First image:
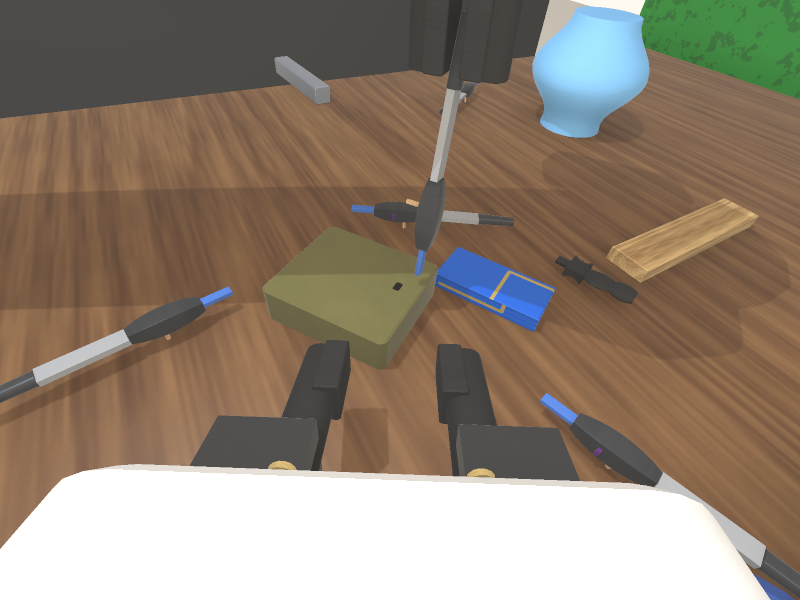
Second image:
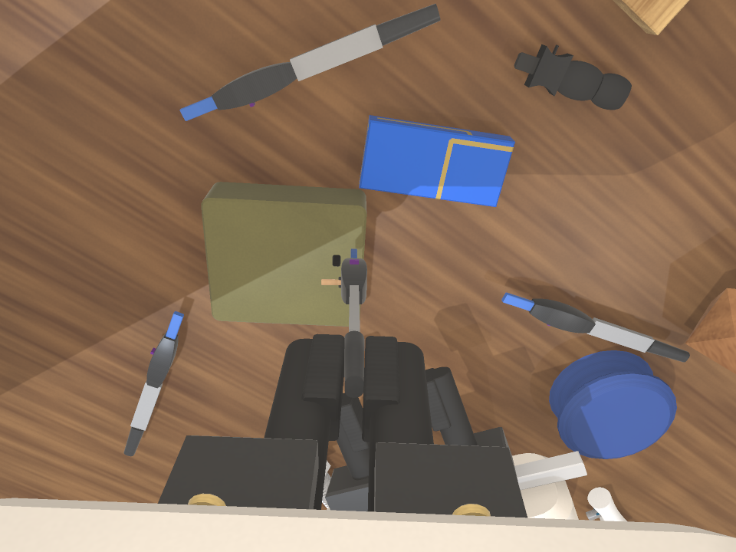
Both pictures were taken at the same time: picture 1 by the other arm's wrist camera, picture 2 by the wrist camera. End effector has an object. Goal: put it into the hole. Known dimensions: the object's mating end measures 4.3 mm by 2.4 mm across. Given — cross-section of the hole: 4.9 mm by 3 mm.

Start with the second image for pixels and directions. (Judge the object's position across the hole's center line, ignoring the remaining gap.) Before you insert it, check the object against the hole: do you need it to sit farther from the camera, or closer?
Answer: Farther
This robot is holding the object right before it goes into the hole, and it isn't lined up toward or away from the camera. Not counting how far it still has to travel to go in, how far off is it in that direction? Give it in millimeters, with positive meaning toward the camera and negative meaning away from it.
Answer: +6.3 mm
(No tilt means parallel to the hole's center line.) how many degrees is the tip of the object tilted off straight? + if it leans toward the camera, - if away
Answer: -9.7°
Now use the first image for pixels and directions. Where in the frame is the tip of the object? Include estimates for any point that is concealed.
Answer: (418,273)
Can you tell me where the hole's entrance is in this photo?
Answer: (397,286)
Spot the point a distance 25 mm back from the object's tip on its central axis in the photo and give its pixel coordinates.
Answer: (428,221)
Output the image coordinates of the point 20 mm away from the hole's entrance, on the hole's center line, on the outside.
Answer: (400,251)
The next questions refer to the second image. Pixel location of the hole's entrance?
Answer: (336,260)
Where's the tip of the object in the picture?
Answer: (353,253)
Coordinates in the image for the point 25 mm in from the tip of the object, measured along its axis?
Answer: (353,276)
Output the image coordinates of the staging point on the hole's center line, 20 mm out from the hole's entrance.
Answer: (334,286)
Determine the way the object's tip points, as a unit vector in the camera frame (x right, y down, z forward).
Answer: [-0.02, -0.34, 0.94]
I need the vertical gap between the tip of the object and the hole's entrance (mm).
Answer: 6.0
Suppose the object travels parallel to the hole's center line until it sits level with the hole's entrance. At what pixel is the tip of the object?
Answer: (354,246)
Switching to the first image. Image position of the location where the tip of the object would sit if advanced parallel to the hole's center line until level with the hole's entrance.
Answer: (417,283)
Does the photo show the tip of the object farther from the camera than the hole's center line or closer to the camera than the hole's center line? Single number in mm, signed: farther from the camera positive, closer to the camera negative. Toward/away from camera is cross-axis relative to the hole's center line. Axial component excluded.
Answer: 3.4
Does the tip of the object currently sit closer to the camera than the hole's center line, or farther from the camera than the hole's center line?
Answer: Farther
